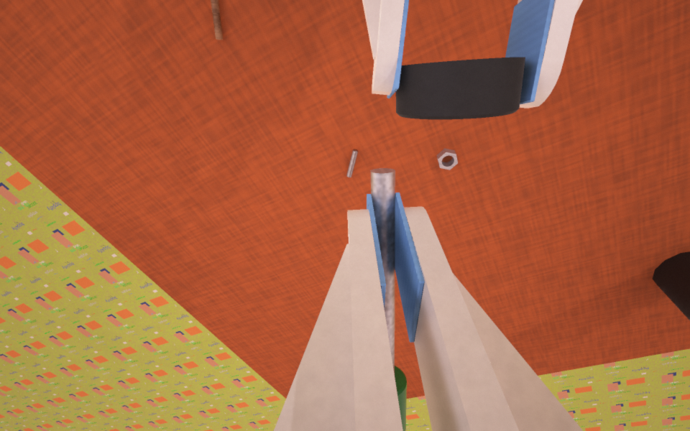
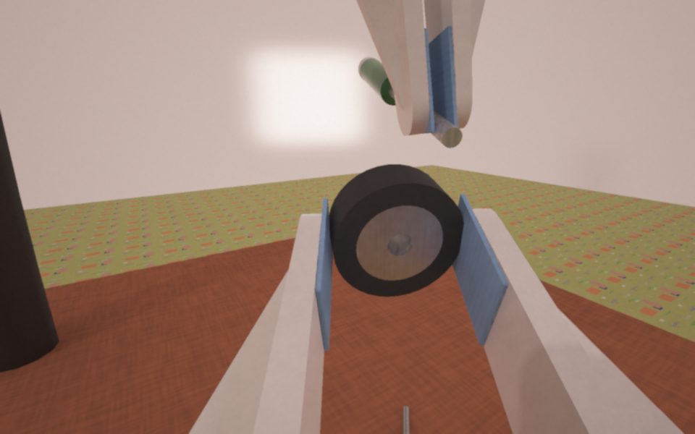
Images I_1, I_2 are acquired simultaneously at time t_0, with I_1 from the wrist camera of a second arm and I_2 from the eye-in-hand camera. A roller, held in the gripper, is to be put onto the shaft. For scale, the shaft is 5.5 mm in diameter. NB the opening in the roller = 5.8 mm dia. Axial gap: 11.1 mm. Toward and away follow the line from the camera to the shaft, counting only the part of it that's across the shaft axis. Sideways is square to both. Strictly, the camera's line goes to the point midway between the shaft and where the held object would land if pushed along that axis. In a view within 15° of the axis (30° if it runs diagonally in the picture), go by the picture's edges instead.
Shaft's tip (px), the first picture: (382, 170)
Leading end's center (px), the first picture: (454, 112)
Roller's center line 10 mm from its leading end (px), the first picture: (456, 70)
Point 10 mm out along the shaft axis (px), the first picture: (382, 124)
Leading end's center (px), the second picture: (387, 219)
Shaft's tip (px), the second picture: (452, 138)
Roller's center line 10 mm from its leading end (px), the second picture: (398, 240)
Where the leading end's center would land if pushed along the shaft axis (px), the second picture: (378, 197)
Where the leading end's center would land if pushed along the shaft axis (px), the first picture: (452, 155)
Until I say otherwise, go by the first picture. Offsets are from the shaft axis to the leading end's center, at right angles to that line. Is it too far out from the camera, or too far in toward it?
Too far out from the camera, 19.0 mm.
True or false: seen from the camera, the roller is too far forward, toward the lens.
False
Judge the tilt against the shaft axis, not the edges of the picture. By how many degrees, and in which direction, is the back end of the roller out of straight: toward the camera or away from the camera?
3°, toward the camera
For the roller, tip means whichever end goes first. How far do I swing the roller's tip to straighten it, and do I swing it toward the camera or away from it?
3°, toward the camera
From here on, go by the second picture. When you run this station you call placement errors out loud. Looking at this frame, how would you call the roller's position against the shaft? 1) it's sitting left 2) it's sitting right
1
